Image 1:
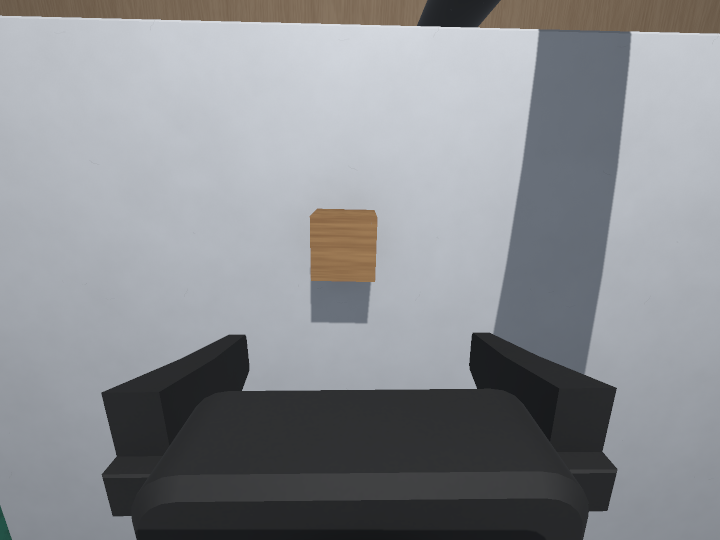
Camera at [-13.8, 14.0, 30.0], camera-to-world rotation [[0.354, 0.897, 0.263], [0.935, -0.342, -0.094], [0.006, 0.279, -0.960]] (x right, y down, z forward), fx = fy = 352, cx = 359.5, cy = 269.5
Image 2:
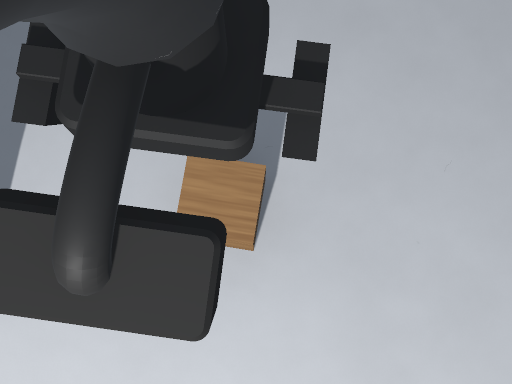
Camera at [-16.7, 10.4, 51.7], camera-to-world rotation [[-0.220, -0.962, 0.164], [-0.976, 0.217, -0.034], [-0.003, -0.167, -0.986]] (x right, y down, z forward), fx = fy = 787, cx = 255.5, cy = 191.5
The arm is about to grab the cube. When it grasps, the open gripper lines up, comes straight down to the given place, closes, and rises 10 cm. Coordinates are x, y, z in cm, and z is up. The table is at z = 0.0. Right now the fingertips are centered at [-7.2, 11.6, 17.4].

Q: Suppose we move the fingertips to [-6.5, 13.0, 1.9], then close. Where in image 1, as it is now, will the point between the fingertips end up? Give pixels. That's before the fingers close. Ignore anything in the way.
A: [378, 258]

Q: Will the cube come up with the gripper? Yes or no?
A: No

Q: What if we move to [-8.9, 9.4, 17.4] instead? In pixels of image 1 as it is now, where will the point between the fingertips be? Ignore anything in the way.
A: [292, 334]

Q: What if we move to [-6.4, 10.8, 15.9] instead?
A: [350, 355]

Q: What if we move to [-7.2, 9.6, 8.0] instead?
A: [331, 289]
